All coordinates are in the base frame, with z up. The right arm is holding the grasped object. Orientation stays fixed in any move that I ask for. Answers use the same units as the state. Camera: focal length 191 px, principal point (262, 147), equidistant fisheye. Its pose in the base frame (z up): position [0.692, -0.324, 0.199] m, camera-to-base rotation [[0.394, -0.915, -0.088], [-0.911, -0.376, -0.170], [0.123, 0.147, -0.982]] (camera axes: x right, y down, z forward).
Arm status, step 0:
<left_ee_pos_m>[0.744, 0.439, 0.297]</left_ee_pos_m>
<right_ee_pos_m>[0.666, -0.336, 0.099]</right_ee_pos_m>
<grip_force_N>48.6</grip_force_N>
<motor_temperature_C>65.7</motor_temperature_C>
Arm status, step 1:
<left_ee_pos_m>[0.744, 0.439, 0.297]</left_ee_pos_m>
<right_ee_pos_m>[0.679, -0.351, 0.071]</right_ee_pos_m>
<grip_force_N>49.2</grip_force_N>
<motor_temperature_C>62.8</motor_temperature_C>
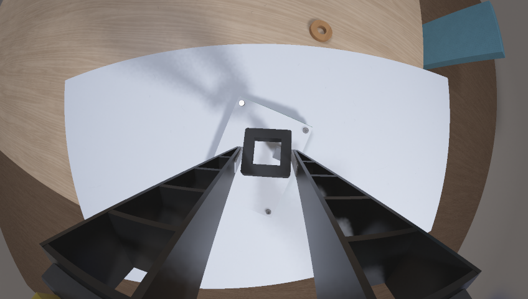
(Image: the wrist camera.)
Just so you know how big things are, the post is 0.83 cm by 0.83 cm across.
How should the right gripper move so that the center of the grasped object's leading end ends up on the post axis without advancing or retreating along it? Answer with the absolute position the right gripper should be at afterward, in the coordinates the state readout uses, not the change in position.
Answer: [0.681, -0.360, 0.073]
